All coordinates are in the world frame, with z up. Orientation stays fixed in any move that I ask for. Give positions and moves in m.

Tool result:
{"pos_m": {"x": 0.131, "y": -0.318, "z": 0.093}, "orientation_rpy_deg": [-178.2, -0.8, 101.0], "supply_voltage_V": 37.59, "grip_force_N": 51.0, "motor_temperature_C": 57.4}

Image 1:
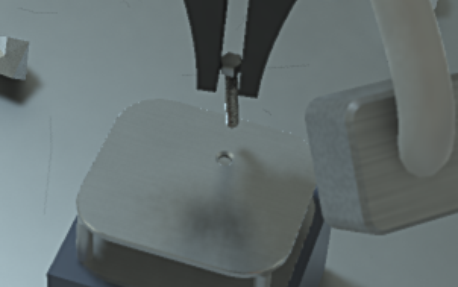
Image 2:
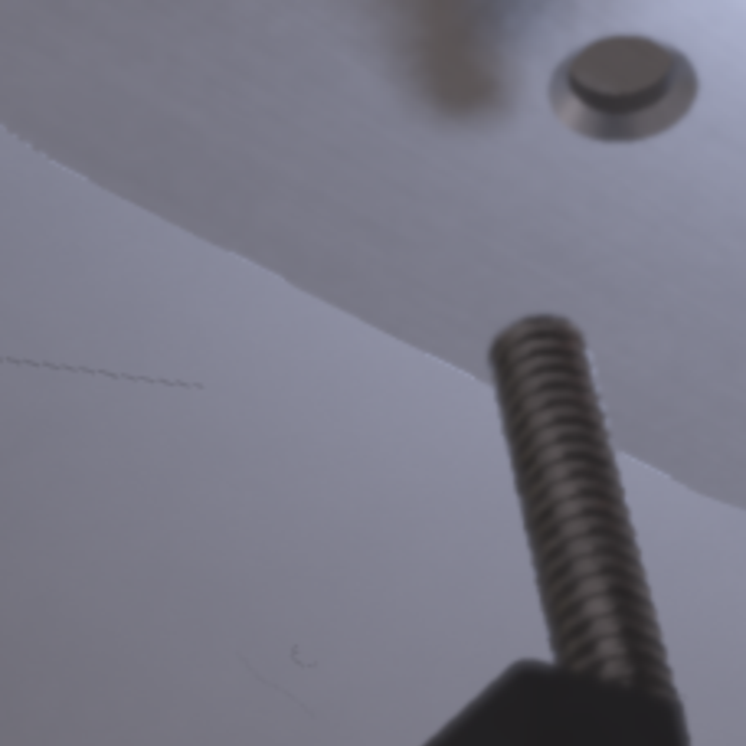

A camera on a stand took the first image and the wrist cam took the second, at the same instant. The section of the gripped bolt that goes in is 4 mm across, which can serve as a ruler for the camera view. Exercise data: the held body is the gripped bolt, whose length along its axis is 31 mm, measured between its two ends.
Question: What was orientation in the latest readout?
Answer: [-178.2, -0.8, 101.0]
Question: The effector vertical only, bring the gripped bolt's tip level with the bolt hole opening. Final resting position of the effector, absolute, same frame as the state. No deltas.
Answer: {"x": 0.131, "y": -0.318, "z": 0.084}
